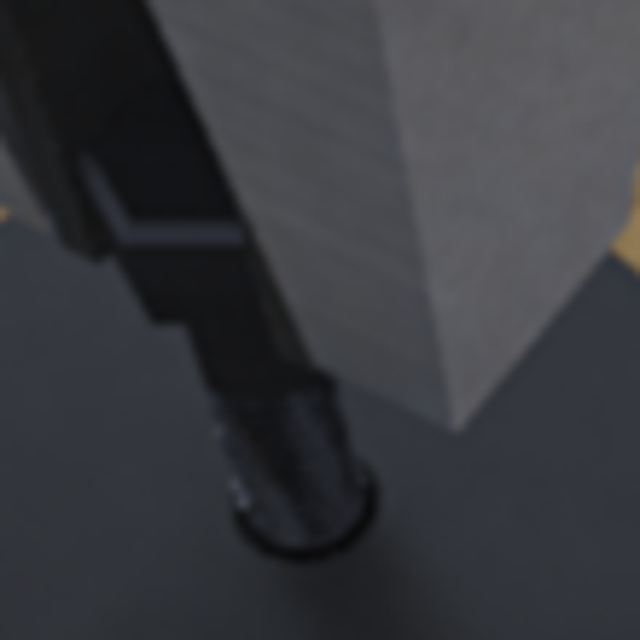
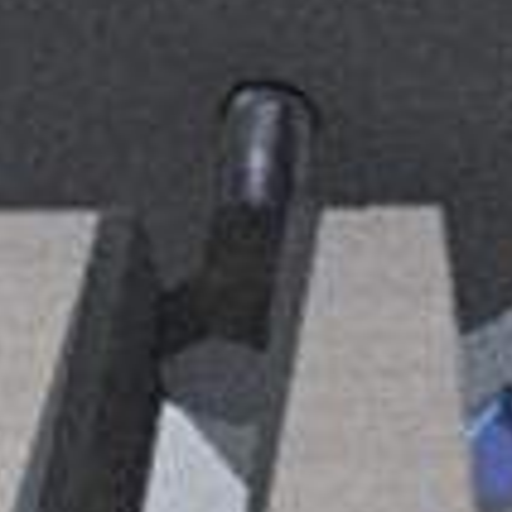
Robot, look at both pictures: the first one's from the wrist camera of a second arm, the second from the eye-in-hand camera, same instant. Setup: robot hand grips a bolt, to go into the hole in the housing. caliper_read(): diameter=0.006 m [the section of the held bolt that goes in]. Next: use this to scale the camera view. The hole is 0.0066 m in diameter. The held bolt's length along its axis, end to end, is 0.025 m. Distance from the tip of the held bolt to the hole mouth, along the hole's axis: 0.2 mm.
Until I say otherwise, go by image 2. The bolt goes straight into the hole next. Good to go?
Yes. It's lined up and straight, so guide it straight in.
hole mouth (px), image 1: [306, 503]
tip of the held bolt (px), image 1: [306, 501]
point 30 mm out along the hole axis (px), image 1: [171, 54]
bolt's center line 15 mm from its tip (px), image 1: [245, 300]
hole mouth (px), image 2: [271, 116]
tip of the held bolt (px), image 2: [270, 117]
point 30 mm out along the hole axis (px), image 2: [216, 449]
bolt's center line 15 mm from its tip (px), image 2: [245, 274]
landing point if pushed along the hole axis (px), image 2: [271, 116]
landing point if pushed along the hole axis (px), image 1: [306, 503]
